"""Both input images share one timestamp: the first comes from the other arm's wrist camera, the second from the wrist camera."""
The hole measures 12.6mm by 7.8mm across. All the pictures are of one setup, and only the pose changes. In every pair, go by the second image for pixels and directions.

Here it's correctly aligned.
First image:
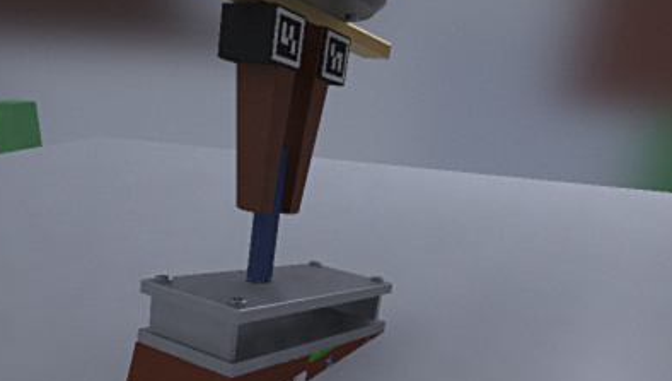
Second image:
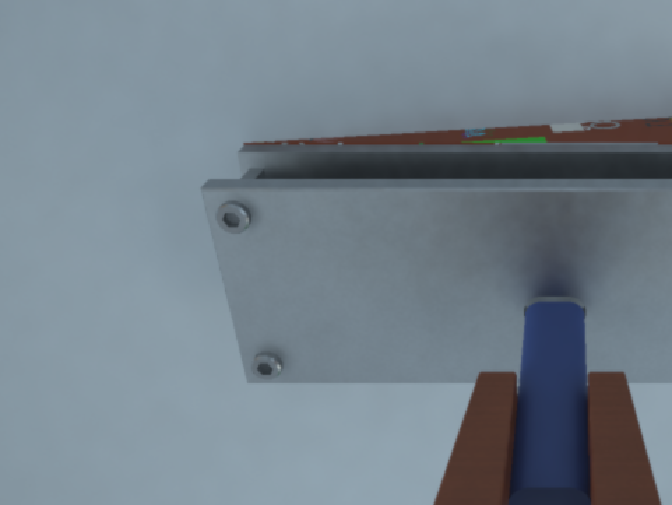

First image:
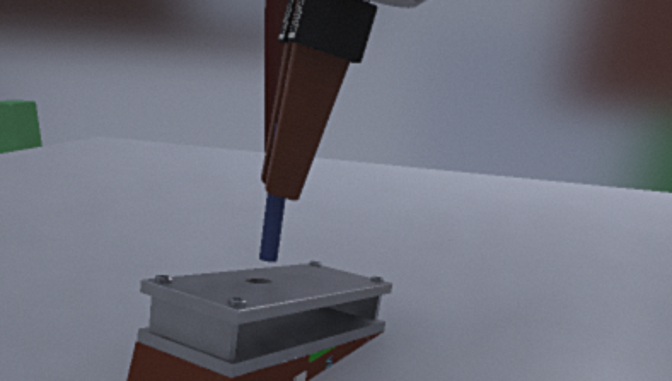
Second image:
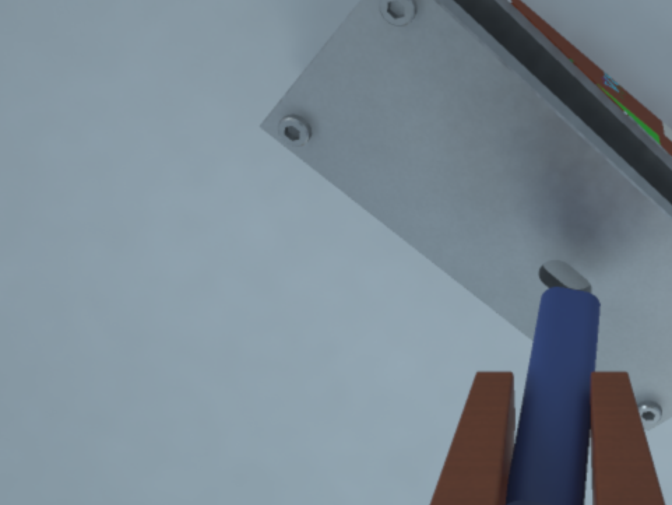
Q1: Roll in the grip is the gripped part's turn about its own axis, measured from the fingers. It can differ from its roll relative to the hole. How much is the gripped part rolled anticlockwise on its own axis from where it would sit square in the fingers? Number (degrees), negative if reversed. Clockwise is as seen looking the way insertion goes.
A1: -9
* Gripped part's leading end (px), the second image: [570, 303]

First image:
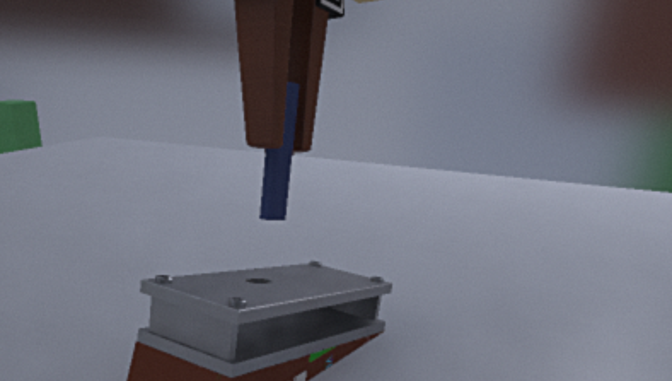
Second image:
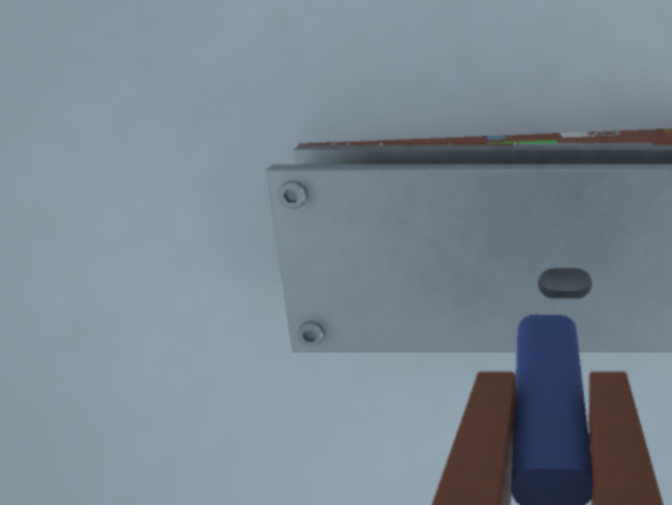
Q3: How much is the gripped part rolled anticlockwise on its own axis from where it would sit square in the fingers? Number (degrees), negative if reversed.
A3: -2
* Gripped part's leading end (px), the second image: [547, 330]
